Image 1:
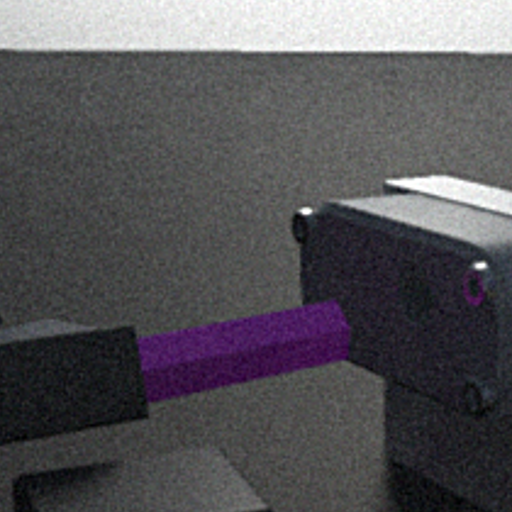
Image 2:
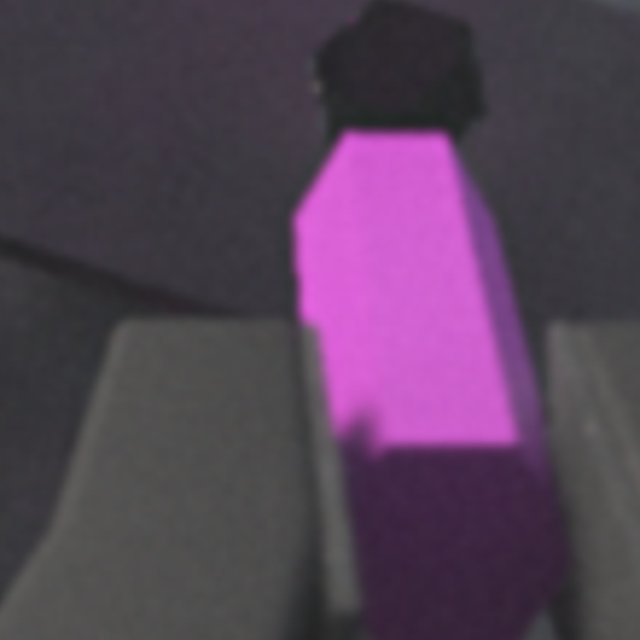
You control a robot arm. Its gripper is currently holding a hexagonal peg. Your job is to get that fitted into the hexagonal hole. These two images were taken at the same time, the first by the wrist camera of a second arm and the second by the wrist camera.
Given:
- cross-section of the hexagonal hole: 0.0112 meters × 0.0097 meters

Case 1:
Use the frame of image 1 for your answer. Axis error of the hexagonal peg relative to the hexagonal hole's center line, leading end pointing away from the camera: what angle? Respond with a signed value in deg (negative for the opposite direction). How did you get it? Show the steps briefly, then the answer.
If it were straight, the hexagonal peg would be seen about 62° from end-on
It's seen about 63° from end-on
Its back end leans 63 - 62 = 1° away from the camera, so its leading end points toward the camera
So: -1
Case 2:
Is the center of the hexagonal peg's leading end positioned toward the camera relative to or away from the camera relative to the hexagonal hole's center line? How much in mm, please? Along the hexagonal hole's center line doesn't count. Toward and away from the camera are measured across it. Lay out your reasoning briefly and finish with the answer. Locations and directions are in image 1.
Image 1: leading end at (333, 331), hexagonal hole at (414, 293)
Image 2: leading end at (394, 218), hexagonal hole at (399, 86)
Let g be the gap along the axis, d the offset away from image 1's camera, and s the offset downward in image 1
s ≈ 4.1 mm
In image 1 it looks 13.2 mm out along the axis: 0.86 g + 0.52 d - 0.01 s = 13.2
In image 2 it looks -2.3 mm across the axis (right is positive): -0.95 d - 0.32 s = -2.3
Solving: g = 14.8 mm, d = 1.0 mm
So: Away, 1.0 mm
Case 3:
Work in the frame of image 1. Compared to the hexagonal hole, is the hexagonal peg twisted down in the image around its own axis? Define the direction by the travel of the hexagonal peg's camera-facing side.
No
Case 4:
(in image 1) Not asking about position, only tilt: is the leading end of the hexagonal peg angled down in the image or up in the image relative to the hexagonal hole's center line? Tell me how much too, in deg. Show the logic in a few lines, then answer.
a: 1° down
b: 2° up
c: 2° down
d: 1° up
Leading end at (333, 331)
30 mm back along its center line: (147, 370)
If it were straight, that would be at (146, 361)
The difference has a component of 8.7 px down in the image
At about 6.98 px/mm, that's 8.7 / 6.98 = 1.2 mm
Its back end leans asin(1.2 / 30) = 2° that way, so its leading end points up in the image
So: b
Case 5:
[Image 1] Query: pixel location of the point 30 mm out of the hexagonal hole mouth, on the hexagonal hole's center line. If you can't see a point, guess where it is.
(242, 318)
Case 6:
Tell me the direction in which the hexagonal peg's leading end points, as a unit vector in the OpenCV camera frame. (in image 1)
[0.77, -0.16, 0.62]
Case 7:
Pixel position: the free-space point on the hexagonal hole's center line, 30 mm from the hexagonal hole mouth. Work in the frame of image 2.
(437, 219)
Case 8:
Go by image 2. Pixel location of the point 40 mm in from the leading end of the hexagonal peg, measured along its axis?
(440, 500)
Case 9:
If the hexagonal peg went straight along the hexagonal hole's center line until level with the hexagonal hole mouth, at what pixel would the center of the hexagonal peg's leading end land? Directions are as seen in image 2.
(379, 153)
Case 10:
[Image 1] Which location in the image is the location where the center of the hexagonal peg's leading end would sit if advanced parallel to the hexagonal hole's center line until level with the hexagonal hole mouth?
(414, 318)
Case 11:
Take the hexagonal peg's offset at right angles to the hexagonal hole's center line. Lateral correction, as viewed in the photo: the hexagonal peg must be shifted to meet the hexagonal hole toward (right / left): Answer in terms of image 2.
Right
